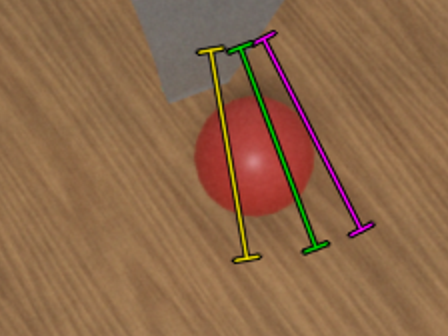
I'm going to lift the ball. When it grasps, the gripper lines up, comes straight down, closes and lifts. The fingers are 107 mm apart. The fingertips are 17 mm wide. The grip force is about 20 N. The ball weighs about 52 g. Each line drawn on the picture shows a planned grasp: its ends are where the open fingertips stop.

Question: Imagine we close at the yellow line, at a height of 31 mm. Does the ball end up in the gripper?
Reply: Yes.
